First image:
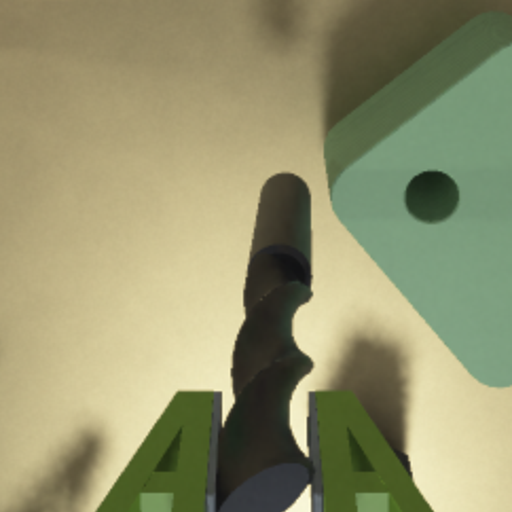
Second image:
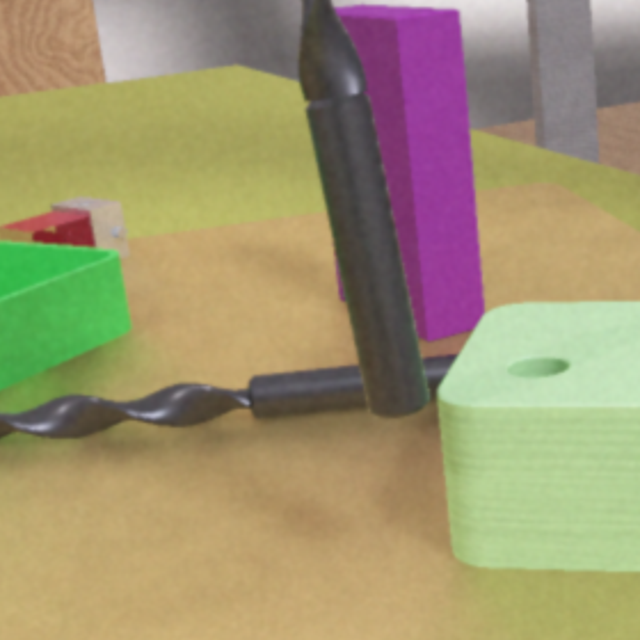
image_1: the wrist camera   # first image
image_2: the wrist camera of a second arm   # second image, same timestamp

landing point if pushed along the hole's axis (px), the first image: (285, 194)
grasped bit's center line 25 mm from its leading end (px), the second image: (370, 264)
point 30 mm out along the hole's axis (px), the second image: (526, 202)
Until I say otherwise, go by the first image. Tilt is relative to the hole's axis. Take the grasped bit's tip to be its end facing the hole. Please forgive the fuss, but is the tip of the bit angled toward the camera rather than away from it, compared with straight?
No
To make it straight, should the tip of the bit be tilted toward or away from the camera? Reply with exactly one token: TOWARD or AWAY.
TOWARD
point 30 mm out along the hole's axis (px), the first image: (457, 258)
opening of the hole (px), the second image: (538, 366)
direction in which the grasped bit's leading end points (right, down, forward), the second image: [0.18, 0.95, 0.24]
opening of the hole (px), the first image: (432, 196)
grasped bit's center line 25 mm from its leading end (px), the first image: (282, 230)
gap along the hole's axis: 1.0 mm
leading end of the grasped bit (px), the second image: (400, 410)
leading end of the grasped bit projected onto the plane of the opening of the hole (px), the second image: (400, 415)
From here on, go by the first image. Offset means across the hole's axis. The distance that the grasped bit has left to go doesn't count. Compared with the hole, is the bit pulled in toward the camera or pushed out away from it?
Pulled in
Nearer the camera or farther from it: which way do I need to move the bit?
Farther from it.
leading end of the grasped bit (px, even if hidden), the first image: (285, 196)
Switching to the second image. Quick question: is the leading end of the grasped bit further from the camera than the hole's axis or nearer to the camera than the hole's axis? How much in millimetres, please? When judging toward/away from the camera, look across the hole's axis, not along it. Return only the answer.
17.8 mm nearer
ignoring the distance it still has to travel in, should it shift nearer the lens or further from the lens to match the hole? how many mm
further from the lens, 17.8 mm
